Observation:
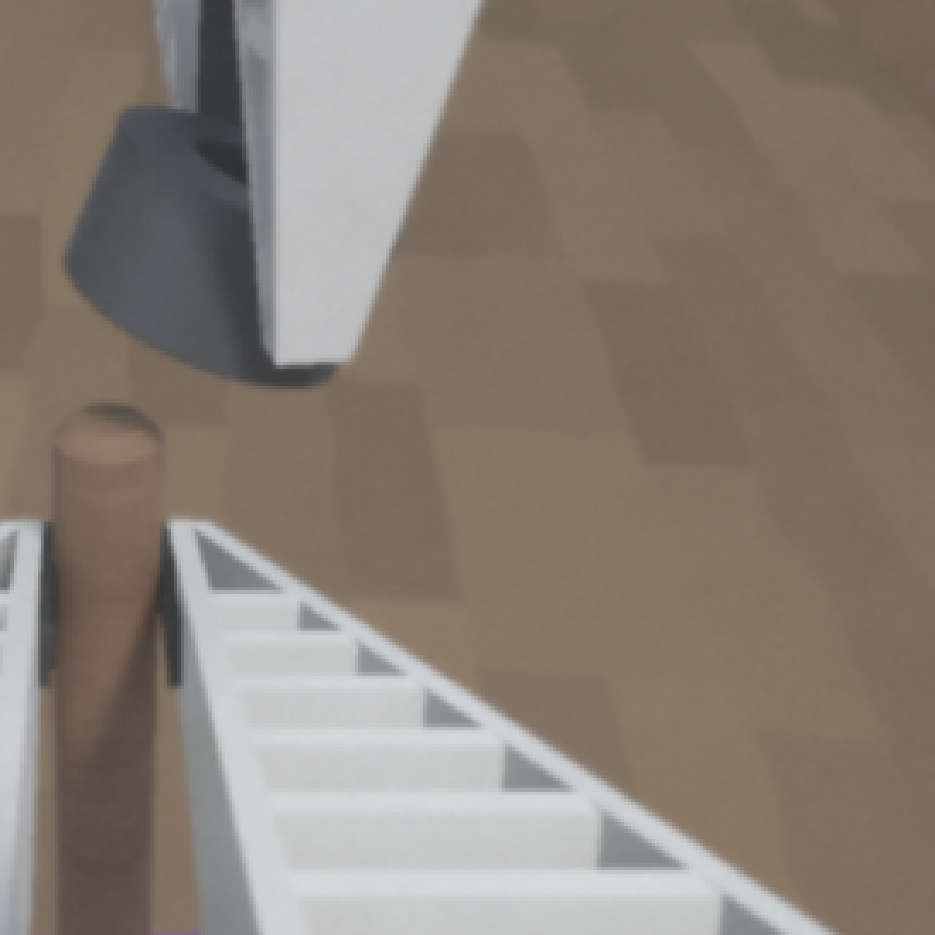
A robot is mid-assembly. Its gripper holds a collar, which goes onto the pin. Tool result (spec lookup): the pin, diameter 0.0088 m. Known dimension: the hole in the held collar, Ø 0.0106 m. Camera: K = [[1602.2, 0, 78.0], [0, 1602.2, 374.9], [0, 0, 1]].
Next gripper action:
Swing the collar's back end 21 deg to the left, pivoting on its leading end. Move the collar 6.8 mm to the left. Then guide it straight on.
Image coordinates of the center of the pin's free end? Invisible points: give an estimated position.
(108, 419)
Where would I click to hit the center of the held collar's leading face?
(198, 312)
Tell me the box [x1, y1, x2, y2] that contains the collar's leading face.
[62, 241, 334, 391]
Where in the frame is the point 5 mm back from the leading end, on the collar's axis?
(224, 255)
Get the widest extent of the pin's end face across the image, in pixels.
73
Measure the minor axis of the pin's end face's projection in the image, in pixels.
33
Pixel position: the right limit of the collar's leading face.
(333, 363)
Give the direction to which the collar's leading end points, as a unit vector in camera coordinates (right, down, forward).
[-0.36, 0.85, 0.39]
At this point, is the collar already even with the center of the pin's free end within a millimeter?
no
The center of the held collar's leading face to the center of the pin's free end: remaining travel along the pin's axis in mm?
9.4 mm
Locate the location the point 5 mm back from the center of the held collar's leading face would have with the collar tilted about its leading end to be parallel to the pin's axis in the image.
(200, 251)
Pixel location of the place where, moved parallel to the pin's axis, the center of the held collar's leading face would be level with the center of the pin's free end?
(194, 421)
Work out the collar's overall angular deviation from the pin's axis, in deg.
21
